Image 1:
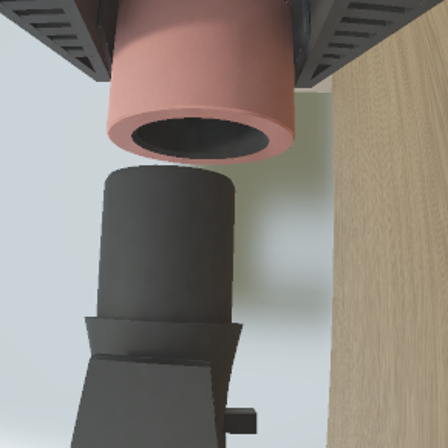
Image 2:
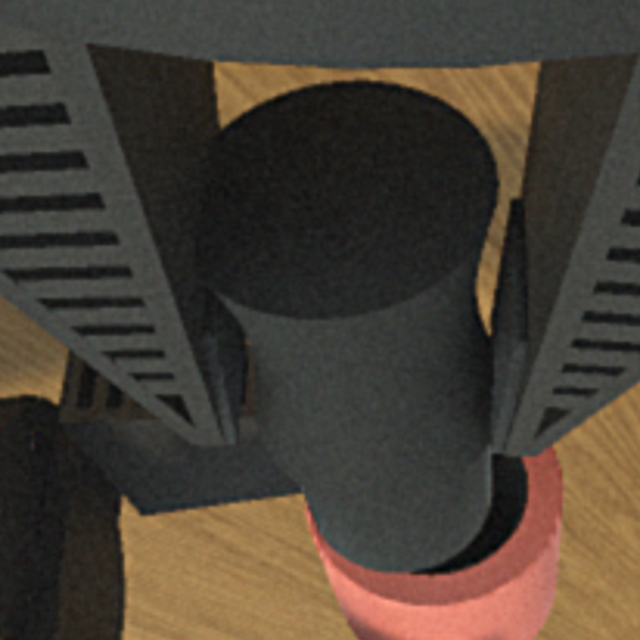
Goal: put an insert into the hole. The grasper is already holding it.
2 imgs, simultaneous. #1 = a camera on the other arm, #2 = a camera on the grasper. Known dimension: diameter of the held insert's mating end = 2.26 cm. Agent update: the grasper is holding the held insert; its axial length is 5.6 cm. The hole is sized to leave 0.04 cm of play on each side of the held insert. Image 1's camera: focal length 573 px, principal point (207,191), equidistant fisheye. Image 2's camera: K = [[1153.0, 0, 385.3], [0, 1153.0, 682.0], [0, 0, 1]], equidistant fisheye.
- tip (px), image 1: (170,181)
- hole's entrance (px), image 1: (200,140)
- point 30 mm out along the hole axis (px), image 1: (194,307)
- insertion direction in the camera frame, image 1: [0.03, -0.98, 0.21]
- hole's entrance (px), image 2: (433,487)
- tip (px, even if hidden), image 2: (401,492)
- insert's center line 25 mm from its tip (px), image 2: (378,386)
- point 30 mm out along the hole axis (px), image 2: (413,364)
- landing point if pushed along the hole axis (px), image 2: (407,521)
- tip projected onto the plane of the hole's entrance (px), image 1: (172,134)
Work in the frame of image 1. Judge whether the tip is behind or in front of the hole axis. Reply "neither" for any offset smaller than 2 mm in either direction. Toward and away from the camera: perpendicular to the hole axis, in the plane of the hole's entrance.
in front
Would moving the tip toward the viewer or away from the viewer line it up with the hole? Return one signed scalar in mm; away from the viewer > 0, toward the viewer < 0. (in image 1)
+3.1
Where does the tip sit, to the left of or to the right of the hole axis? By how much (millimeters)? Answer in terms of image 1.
left, 5.0 mm
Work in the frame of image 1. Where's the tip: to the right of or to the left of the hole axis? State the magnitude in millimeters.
left, 5.0 mm
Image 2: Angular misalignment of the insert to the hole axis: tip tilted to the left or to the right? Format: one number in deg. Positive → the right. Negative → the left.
0
